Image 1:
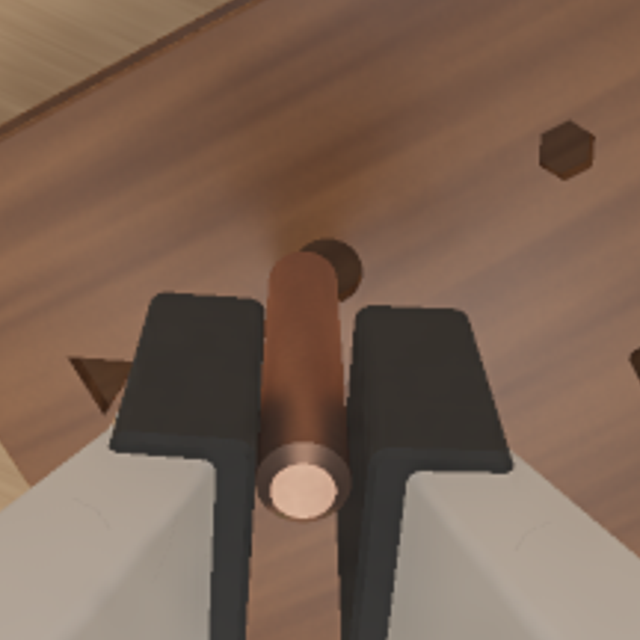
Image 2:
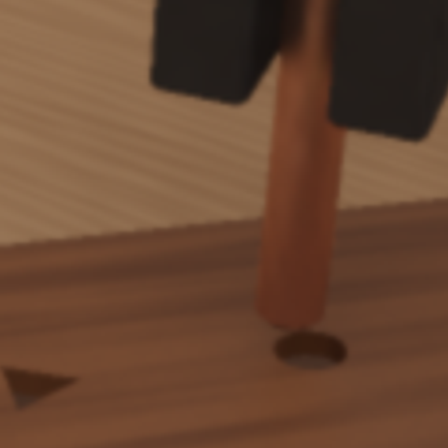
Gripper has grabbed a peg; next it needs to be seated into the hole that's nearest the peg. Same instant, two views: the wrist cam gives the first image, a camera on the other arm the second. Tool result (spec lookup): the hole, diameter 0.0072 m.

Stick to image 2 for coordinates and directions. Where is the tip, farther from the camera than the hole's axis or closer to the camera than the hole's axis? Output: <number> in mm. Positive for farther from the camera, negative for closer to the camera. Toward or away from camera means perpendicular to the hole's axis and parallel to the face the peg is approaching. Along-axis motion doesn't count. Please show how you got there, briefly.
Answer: Image 2: tip at [288, 318], hole at [310, 350]
Image 1: tip at [302, 278], hole at [327, 271]
Let g be the gap along the axis, d the offset away from image 2's camera, and s the offset to the right in image 2
s ≈ -2.2 mm
In image 2 it looks 2.9 mm out along the axis: 0.86 g + 0.52 d = 2.9
In image 1 it looks 0.9 mm out along the axis: 0.34 g - 0.91 d - 0.22 s = 0.9
Solving: g = 3.0 mm, d = 0.7 mm
Answer: 0.7

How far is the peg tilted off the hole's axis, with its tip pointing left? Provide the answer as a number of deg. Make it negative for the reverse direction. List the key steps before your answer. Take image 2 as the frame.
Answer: Tip at [288, 318]
30 mm back along its center line: [320, 31]
If it were straight, that would be at [304, 24]
The difference has a component of 15.9 px right
At about 11.37 px/mm, that's 15.9 / 11.37 = 1.4 mm
Its back end leans asin(1.4 / 30) = 3° that way, so its tip points left
Answer: 3

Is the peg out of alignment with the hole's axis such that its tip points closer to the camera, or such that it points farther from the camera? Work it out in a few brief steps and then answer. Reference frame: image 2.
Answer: If it were straight, the peg would be seen about 60° from end-on
It's seen about 57° from end-on
Its back end leans 60 - 57 = 3° closer to the camera, so its tip points farther from the camera
Answer: farther

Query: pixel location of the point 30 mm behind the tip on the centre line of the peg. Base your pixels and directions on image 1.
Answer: [303, 425]

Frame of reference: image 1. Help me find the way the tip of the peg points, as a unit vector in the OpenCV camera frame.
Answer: [0.00, -0.18, 0.98]

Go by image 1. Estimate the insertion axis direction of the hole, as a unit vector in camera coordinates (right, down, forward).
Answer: [0.05, -0.15, 0.99]

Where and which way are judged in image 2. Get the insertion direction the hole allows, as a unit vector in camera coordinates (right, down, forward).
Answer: [-0.05, 0.86, 0.51]

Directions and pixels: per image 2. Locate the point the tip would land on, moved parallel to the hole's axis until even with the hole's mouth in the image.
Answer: [287, 345]

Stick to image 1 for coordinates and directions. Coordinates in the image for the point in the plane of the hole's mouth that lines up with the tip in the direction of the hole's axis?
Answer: [304, 268]
